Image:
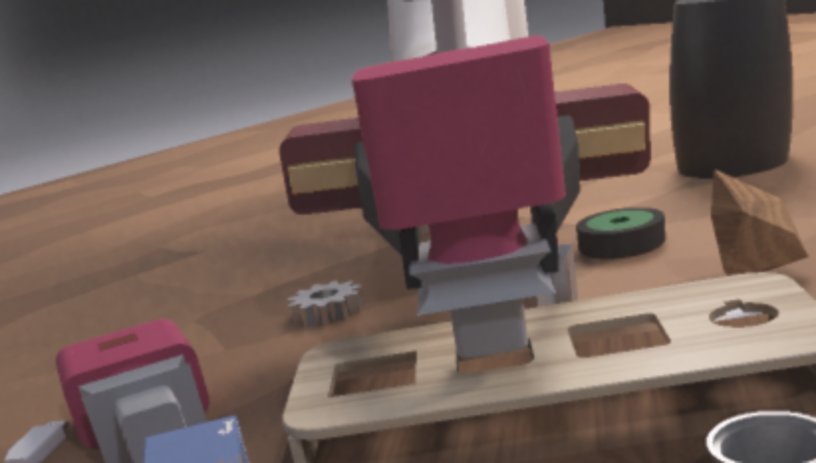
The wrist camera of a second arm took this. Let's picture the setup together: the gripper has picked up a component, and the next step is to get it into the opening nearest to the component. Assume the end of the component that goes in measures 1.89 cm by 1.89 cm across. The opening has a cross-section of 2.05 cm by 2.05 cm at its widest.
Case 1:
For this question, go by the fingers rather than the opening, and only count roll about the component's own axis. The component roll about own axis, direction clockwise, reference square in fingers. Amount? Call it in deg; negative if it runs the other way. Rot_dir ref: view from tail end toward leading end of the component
0

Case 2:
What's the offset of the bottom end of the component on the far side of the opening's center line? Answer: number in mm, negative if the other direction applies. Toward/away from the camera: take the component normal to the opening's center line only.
-6

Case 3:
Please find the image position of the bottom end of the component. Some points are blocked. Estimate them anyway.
(491, 341)

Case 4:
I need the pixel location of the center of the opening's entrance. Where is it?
(494, 354)

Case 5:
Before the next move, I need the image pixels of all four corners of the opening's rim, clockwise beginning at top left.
(456, 346), (527, 335), (534, 362), (458, 374)

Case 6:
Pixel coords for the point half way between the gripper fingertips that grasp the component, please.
(479, 252)

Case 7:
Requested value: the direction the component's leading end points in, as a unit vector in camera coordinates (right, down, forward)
[0.17, 0.88, 0.45]

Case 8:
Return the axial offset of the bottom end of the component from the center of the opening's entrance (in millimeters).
6 mm

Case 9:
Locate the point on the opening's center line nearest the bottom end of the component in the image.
(491, 334)

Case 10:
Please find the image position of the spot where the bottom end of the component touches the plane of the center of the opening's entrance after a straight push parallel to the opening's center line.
(494, 362)

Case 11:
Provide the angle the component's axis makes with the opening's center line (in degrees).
0 deg
